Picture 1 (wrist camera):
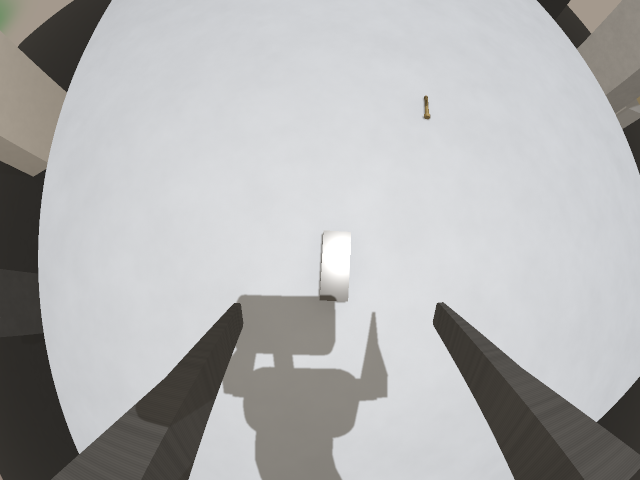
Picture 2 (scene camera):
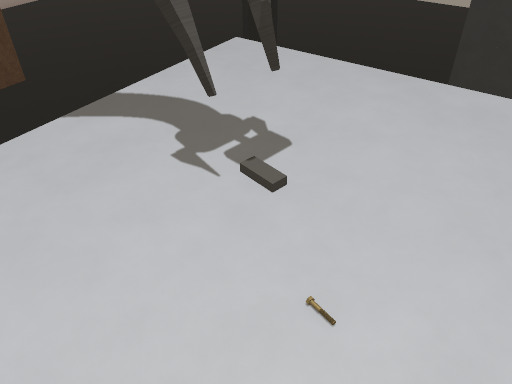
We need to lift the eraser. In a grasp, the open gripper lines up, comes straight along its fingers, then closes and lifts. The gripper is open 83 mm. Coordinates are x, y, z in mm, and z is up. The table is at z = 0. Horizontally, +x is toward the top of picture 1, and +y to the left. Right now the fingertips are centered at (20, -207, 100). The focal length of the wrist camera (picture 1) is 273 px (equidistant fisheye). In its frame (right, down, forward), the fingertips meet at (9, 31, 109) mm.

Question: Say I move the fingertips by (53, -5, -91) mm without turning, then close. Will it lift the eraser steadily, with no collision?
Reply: Yes
